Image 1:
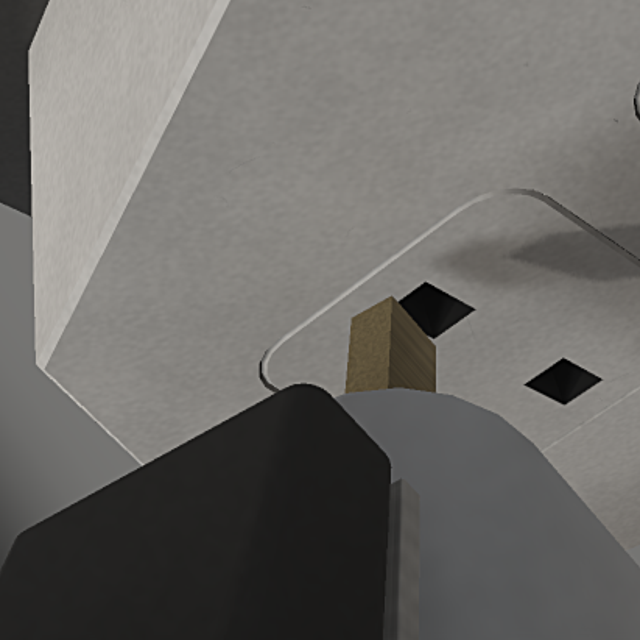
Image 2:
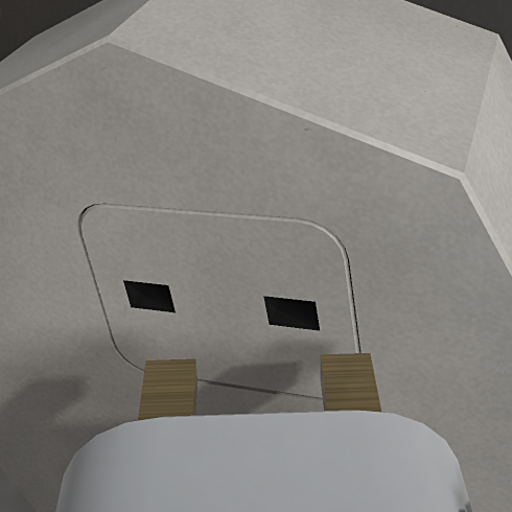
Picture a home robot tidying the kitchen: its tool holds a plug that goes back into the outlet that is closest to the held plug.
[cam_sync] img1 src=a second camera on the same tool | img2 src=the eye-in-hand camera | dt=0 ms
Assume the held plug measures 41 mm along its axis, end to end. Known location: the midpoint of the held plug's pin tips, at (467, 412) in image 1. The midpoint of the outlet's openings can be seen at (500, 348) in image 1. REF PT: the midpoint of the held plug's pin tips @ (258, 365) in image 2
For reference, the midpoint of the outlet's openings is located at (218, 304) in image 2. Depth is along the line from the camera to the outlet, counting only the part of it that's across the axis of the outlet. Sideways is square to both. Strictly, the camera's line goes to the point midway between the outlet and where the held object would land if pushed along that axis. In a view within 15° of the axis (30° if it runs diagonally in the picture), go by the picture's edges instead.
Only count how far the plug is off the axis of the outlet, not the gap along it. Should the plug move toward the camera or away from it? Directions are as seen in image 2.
away
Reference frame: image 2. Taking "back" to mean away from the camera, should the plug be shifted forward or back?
back
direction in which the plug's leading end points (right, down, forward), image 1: [-0.03, -0.45, 0.89]
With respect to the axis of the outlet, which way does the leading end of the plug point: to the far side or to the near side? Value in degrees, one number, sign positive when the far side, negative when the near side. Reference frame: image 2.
11
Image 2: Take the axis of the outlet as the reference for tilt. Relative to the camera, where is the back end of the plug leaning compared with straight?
Toward the camera
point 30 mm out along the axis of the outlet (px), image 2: (120, 481)
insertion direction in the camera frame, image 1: [-0.26, -0.66, 0.71]
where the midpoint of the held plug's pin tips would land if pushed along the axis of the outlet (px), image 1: (438, 315)
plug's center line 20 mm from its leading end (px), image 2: (262, 500)
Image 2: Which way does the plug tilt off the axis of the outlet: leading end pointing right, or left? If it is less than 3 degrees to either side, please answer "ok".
left
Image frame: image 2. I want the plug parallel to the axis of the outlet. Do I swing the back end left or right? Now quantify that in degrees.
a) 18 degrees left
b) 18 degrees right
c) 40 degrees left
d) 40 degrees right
a
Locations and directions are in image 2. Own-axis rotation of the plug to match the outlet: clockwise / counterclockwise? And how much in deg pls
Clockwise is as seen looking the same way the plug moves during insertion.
counterclockwise, 7 degrees
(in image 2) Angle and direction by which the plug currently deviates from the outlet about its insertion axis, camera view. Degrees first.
7° clockwise
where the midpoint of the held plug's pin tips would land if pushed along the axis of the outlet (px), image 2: (282, 312)
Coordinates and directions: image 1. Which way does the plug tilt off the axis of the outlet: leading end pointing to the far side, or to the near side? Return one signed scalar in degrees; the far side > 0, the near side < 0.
18
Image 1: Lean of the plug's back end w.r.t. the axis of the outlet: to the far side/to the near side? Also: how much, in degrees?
near side, 18 degrees
